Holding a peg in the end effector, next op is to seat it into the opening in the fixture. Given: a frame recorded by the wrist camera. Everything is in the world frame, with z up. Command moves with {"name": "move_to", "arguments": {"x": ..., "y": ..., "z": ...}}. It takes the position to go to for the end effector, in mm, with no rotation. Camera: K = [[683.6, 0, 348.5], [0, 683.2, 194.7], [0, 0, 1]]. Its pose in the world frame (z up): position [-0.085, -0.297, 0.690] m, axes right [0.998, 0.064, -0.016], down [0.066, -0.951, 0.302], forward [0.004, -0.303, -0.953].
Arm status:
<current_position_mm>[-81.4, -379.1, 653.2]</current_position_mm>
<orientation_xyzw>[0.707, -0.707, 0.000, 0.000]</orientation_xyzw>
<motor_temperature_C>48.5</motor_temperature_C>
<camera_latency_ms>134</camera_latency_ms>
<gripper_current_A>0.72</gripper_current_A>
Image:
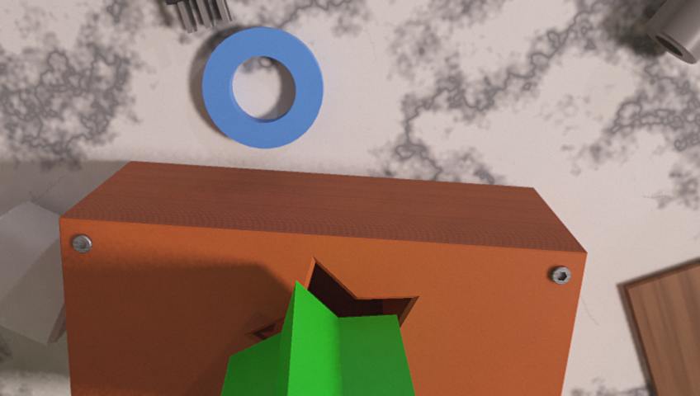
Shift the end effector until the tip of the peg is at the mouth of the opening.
{"name": "move_to", "arguments": {"x": -77.6, "y": -378.9, "z": 646.1}}
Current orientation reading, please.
[0.707, -0.707, 0.000, 0.000]
